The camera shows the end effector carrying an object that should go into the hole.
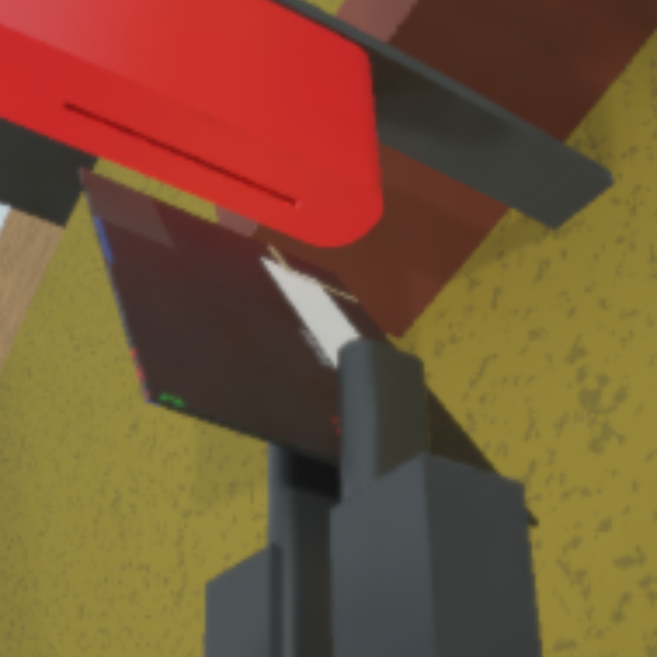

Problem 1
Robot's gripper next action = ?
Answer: Swing the object's rear end 12° left and 31° farther from the camera, pivoting on its tip. Move the object 6.0 mm left and 6.7 mm farther from the camera. Then push it straight in.
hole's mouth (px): (185,156)
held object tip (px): (211,223)
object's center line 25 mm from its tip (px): (242,272)
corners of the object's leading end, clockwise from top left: (87,168), (328,270), (325,274), (85,173)
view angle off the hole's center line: 45°
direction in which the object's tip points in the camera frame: [-0.26, -0.39, 0.88]
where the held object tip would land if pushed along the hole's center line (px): (216,135)
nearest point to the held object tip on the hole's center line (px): (178,244)
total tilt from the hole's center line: 33°
